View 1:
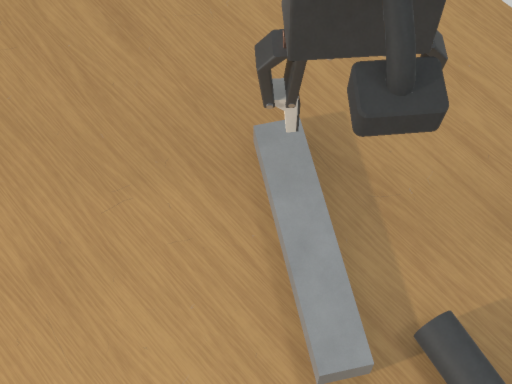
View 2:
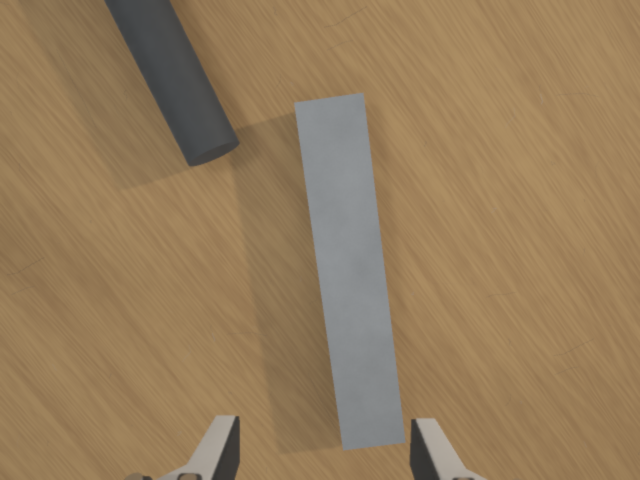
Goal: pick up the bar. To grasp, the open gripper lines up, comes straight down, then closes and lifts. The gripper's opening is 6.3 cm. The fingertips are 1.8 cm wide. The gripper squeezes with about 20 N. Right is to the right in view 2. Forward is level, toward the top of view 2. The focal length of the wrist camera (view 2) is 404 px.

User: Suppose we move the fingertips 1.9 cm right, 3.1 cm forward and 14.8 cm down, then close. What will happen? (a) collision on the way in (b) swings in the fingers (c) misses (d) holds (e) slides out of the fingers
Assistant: d

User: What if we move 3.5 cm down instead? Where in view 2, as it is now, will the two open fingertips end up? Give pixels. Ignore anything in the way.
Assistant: [255, 392] and [393, 394]

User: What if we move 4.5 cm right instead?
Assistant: [360, 439] and [531, 441]
